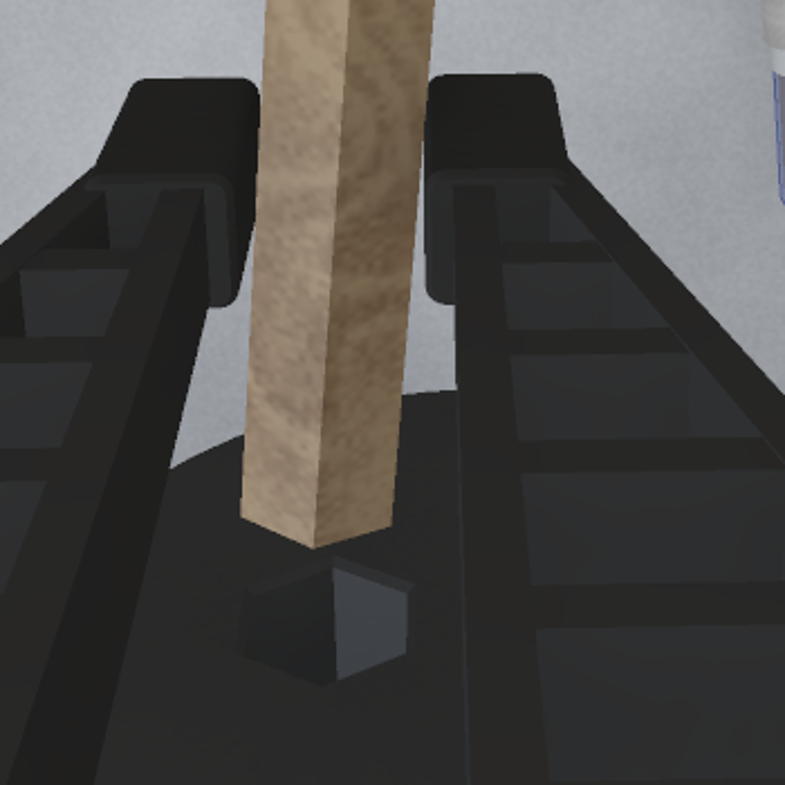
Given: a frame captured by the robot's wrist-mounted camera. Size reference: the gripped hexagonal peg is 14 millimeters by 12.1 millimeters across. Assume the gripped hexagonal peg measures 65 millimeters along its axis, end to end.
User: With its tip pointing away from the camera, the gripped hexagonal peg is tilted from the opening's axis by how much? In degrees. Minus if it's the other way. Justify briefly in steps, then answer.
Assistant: If it were straight, the gripped hexagonal peg would be seen about 56° from end-on
It's seen about 55° from end-on
Its rear end leans 56 - 55 = 1° toward the camera, so its tip points away from the camera
Final answer: 1

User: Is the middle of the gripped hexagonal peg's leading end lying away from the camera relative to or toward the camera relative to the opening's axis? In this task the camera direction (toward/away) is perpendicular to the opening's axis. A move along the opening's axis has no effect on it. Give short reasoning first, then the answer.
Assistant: Tip at (318, 495), opening at (327, 617)
Gap along the axis ≈ 15.1 mm
Pushed straight in, it lands at (324, 647)
Its miss has a component of 30.0 px toward the camera
Scale that way ≈ 7.59 px/mm
Offset = 30.0 / 7.59 = 4.0 mm
Final answer: Toward

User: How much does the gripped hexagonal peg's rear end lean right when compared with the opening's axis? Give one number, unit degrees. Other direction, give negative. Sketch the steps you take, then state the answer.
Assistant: Tip at (318, 495)
30 mm back along its center line: (340, 164)
If it were straight, that would be at (305, 160)
The difference has a component of 35.3 px right
At about 13.07 px/mm, that's 35.3 / 13.07 = 2.7 mm
Its rear end leans asin(2.7 / 30) = 5° that way, so its tip points left
Final answer: 5

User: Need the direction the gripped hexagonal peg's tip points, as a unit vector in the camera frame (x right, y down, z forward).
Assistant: [-0.08, 0.94, 0.34]

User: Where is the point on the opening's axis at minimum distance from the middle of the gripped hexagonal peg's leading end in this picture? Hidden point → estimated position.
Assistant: (321, 468)
